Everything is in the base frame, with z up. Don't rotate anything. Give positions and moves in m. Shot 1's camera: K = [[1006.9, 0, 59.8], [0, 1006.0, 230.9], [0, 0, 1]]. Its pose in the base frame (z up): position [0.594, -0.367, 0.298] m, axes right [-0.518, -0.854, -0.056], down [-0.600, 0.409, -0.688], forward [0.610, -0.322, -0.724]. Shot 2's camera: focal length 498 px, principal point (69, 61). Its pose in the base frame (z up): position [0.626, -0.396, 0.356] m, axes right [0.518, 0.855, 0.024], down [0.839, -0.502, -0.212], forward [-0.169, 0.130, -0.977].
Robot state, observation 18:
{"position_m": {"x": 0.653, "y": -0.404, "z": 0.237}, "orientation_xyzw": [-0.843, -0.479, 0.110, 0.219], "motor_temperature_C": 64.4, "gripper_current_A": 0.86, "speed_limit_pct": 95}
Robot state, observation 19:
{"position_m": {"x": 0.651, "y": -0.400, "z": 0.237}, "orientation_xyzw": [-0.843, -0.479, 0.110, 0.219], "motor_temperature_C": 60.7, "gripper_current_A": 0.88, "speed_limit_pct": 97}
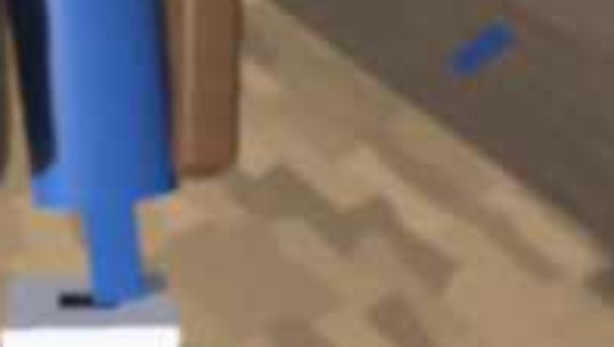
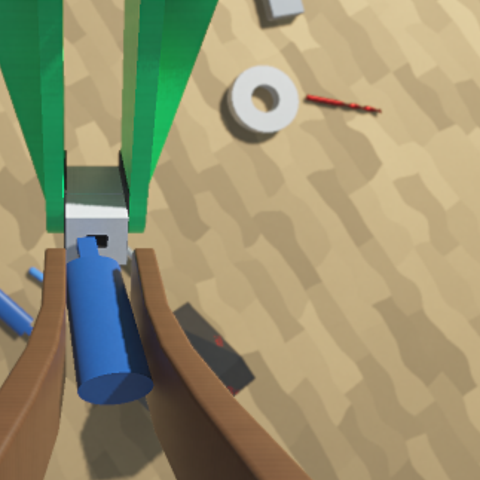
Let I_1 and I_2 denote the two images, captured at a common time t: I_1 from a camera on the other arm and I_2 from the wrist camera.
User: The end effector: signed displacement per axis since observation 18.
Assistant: {"x": -0.002, "y": 0.004, "z": 0.000}
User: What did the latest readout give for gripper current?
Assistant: 0.88 A
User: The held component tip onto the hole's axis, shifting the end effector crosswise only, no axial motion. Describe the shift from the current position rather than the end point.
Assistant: {"x": 0.002, "y": 0.002, "z": 0.000}
